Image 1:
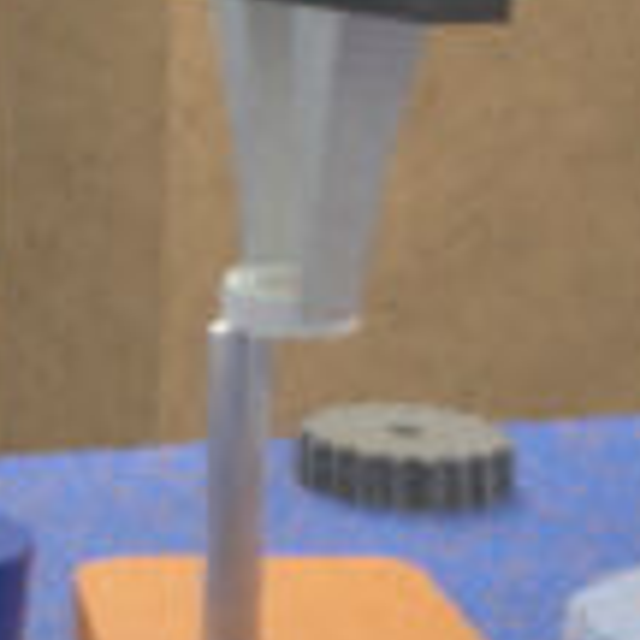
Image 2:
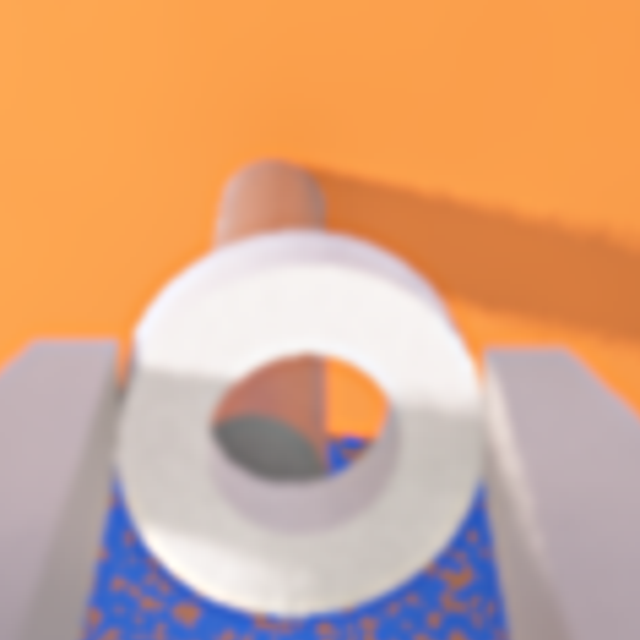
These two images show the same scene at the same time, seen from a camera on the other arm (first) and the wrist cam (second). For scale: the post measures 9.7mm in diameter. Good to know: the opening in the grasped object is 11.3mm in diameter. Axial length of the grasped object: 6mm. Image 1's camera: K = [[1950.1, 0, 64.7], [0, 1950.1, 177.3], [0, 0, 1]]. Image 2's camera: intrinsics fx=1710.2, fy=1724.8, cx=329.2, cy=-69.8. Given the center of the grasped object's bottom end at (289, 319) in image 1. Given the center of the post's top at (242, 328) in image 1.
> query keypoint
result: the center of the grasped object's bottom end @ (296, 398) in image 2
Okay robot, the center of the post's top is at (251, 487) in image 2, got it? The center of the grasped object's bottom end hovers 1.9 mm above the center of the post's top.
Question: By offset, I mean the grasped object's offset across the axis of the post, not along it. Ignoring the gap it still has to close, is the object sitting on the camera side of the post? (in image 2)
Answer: Yes
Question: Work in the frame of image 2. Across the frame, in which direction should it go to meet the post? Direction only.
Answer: left
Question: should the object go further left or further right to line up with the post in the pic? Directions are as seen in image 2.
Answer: further left
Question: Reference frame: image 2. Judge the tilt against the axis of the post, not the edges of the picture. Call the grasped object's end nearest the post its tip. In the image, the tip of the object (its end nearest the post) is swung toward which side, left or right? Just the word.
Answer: left
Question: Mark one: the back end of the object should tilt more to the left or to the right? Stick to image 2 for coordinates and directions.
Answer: left
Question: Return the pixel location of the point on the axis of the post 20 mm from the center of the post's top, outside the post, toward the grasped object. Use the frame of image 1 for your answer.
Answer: (247, 203)
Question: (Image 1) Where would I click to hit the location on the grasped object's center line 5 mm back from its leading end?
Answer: (291, 288)
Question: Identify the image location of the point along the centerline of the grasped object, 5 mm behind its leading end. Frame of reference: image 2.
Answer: (302, 437)
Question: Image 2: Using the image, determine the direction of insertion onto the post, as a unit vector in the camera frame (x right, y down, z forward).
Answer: [-0.01, -0.16, 0.99]
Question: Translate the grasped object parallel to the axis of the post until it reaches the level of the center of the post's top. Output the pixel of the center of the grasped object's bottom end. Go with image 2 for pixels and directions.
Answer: (296, 384)
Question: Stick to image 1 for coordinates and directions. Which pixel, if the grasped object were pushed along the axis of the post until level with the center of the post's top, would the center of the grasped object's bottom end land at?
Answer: (288, 331)
